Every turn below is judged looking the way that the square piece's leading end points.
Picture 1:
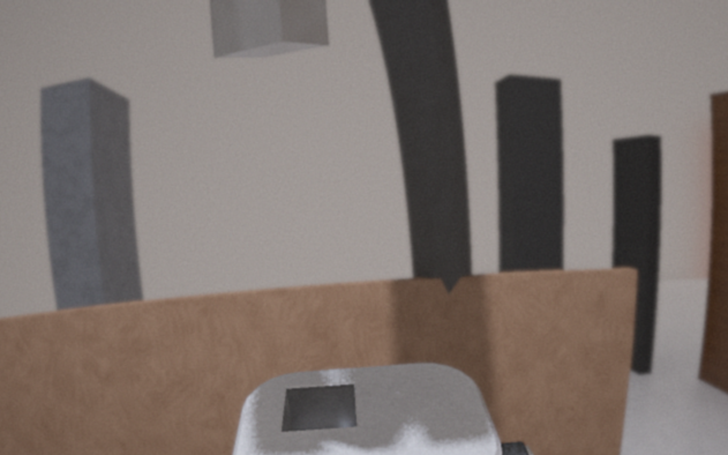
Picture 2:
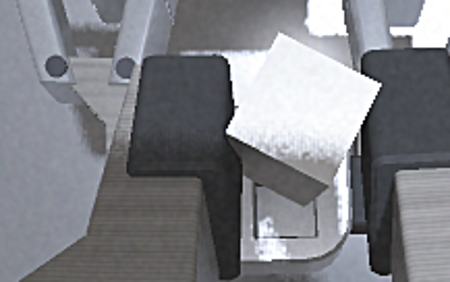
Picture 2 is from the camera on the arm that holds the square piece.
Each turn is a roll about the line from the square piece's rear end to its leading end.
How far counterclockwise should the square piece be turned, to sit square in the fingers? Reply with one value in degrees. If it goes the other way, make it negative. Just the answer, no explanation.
29
